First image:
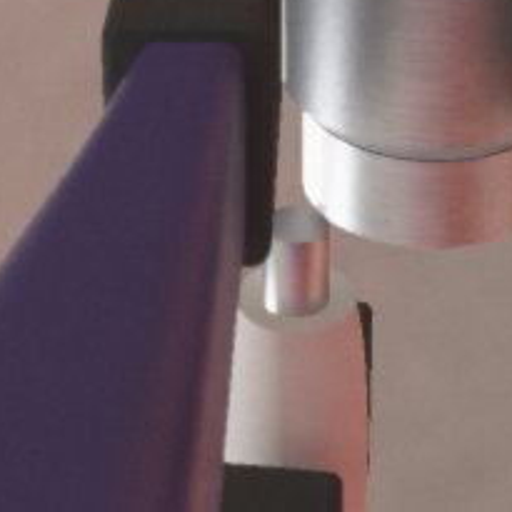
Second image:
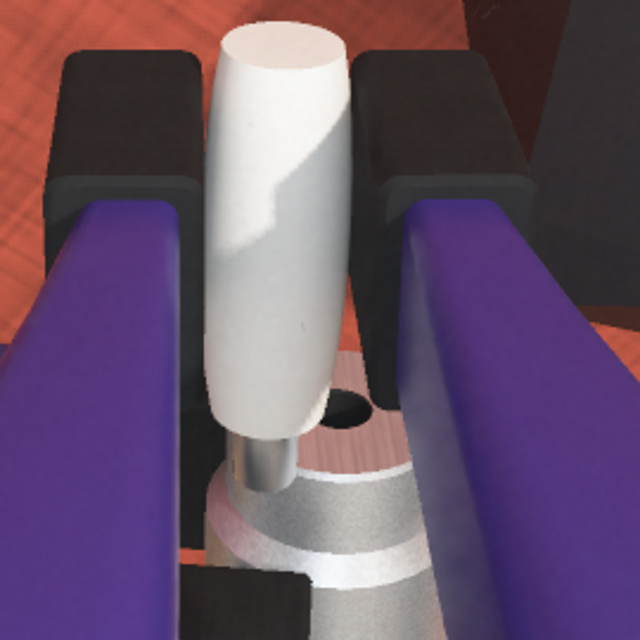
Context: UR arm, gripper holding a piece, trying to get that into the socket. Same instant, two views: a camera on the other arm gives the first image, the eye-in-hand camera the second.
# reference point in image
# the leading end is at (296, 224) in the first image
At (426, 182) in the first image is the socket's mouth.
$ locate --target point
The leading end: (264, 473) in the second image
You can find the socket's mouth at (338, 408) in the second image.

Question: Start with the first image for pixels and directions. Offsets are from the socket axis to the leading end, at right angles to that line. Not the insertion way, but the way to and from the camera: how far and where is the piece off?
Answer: 5.2 mm too close to the camera
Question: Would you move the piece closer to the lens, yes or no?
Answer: No
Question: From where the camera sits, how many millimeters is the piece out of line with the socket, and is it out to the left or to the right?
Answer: 8.7 mm, to the left
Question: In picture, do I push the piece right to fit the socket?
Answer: Yes
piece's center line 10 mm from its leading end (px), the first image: (295, 348)
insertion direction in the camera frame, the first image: [0.01, -0.93, -0.37]
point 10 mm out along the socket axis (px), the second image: (343, 293)
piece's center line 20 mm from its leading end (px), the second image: (275, 225)
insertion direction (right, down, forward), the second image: [-0.02, 0.93, 0.37]
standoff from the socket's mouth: 0.02 cm
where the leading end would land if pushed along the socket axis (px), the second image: (264, 475)
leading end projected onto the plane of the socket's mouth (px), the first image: (296, 221)
